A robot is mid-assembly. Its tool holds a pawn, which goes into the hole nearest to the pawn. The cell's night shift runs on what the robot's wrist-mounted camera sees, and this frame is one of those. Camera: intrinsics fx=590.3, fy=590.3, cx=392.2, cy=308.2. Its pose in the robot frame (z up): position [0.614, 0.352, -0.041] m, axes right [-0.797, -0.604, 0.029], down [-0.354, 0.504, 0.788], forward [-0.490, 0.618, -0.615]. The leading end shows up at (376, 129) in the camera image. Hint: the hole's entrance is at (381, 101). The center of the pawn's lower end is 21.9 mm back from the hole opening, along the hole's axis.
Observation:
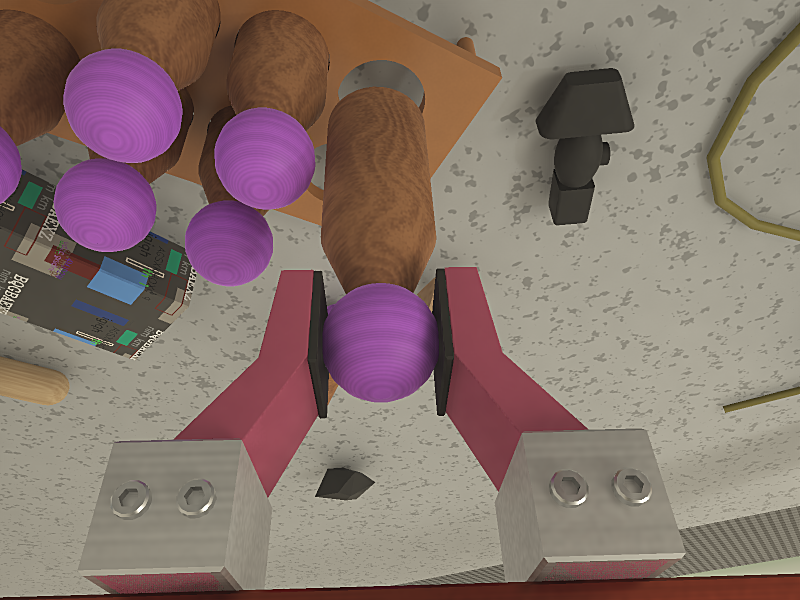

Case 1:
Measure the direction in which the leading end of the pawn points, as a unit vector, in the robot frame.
[0.00, 0.00, -1.00]

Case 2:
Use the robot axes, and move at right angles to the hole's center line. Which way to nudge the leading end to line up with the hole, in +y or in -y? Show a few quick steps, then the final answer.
Move right ≈ 1.4 mm, along [-0.80, -0.61, 0.00]
Move away from the camera ≈ 6.6 mm, along [-0.61, 0.80, 0.00]
y: 1.4 × -0.61 + 6.6 × 0.8 = 4.4 mm
Answer: +y

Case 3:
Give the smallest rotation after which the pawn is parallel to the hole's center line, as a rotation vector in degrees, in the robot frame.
[0, 0, 0]

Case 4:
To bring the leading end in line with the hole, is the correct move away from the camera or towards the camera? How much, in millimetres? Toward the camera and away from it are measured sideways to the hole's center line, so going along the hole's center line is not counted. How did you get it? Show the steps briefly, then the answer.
Leading end at (376, 129), hole at (381, 101)
Gap along the axis ≈ 21.9 mm
Pushed straight in, it lands at (375, 79)
Its miss has a component of 22.4 px towards the camera
Scale that way ≈ 3.4 px/mm
Offset = 22.4 / 3.4 = 6.6 mm
Answer: Away, 6.6 mm
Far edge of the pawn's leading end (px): (377, 166)
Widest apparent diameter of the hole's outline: 88 px
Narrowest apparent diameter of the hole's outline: 78 px
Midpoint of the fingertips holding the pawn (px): (379, 302)
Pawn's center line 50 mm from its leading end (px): (379, 290)
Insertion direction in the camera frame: [-0.03, -0.79, 0.62]
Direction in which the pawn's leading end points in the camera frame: [-0.03, -0.79, 0.62]
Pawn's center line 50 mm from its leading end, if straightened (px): (379, 290)
